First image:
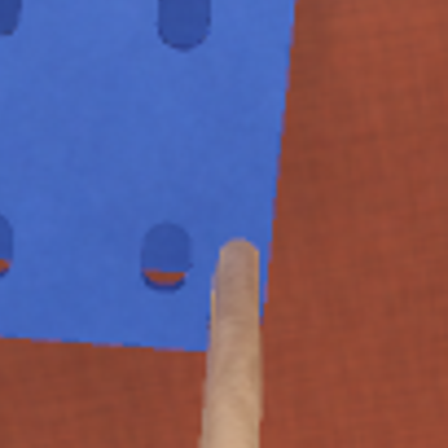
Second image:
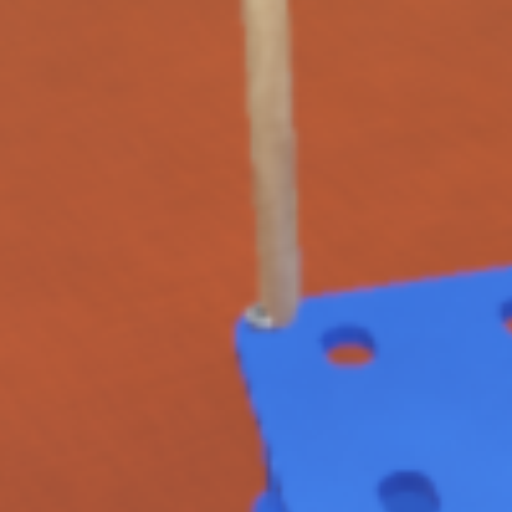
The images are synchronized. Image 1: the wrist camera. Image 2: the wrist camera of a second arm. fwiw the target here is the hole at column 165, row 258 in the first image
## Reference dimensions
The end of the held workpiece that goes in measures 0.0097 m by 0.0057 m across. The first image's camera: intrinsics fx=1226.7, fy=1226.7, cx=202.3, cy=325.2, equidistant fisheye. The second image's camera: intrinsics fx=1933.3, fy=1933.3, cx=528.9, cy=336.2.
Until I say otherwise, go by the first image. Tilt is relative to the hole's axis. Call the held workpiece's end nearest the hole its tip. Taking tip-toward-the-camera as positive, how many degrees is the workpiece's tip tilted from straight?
1.7 degrees

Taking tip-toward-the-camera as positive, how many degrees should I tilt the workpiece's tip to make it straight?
-1.7 degrees

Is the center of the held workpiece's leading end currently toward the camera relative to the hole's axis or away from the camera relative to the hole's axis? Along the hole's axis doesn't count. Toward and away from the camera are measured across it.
Toward

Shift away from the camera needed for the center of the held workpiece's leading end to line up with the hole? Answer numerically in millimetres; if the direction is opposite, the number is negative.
3.2

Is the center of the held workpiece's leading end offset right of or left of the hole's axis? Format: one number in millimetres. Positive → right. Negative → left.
10.6

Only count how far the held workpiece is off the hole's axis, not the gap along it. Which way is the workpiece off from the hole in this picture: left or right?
right

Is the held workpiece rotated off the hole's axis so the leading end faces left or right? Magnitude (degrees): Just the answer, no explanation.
2.2 degrees right

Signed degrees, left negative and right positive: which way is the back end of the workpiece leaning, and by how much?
-2.2°

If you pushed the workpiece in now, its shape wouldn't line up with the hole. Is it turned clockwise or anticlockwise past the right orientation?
It's turned clockwise past it.

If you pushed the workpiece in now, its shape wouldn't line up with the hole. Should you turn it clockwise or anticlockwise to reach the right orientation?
Turn it anticlockwise.
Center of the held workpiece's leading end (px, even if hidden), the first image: [236, 259]
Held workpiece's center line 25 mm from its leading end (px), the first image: [233, 332]
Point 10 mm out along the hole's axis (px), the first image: [164, 281]
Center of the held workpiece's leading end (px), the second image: [281, 317]
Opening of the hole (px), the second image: [349, 345]
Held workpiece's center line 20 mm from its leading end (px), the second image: [275, 193]
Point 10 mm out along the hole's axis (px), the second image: [345, 288]
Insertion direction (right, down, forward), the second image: [0.00, 0.84, 0.54]
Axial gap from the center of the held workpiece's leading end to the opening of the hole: 9.3 mm
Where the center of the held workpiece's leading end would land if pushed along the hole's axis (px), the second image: [285, 371]
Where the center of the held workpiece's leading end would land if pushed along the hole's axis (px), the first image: [234, 238]

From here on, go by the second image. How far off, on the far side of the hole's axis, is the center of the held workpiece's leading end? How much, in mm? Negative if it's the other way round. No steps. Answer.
-5.5
